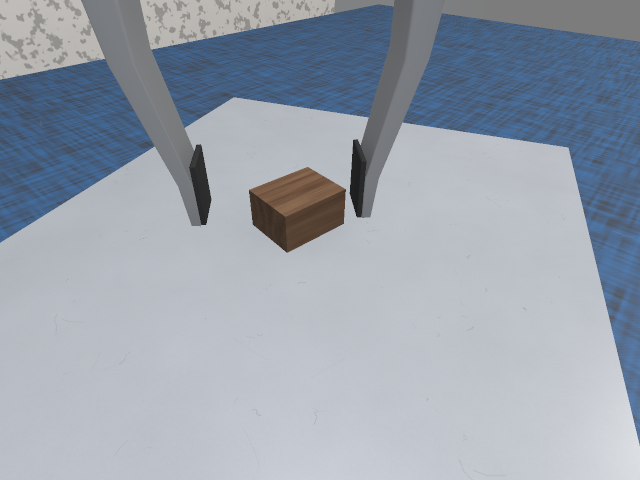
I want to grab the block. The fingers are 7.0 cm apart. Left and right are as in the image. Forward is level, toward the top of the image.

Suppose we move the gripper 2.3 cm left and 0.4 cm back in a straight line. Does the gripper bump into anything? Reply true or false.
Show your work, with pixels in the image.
Path of the gripper's tip: [282, 208] to [233, 212]
Height above the table: 1.6 cm to 1.6 cm
After 0.3 cm, a finger hits the block at [345, 196].
Answer: true
